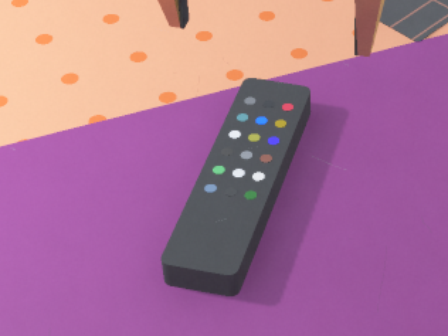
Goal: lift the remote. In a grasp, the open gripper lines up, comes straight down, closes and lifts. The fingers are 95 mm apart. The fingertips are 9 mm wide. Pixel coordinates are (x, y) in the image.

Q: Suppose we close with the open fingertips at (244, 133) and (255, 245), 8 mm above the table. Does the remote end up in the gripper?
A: No
